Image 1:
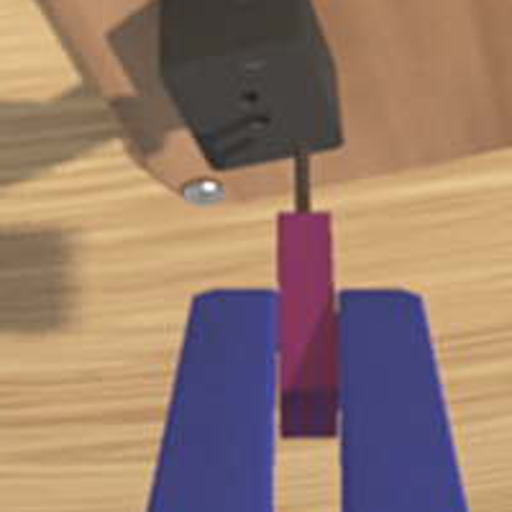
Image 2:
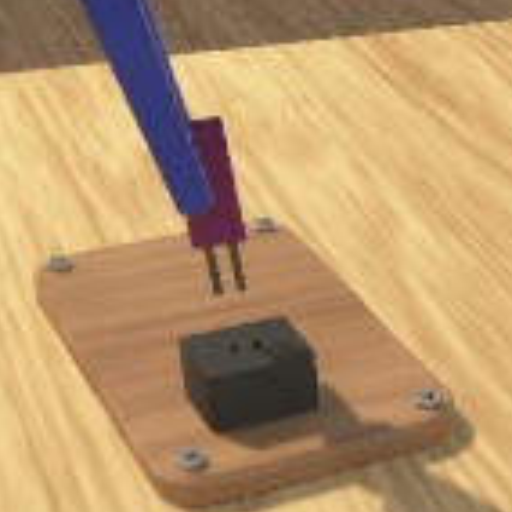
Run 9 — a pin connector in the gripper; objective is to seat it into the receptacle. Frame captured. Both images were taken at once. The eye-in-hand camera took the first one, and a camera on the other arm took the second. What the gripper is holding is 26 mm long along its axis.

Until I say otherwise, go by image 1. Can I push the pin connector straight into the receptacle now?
No. Tilt the pin connector's back end 2 degrees right and 6 degrees away from the camera, pivoting on its leading end. Roll it 15 degrees counterclockwise, as seen from its back end. Shift the pin connector 4 mm left and 1 mm away from the camera. Then guide it straight in.
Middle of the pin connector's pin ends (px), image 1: (301, 162)
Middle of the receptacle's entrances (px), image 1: (254, 110)
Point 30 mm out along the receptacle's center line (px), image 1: (269, 399)
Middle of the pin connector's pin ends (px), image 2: (230, 291)
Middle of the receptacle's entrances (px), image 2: (246, 345)
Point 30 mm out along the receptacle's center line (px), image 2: (226, 155)
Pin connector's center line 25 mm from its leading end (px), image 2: (195, 134)
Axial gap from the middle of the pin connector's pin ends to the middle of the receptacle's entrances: 7 mm
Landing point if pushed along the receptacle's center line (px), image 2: (235, 334)
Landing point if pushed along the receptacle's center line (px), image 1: (296, 99)
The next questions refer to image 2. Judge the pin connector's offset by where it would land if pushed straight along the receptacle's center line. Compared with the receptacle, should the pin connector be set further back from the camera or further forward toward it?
Further forward
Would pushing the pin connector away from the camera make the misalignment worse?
Yes
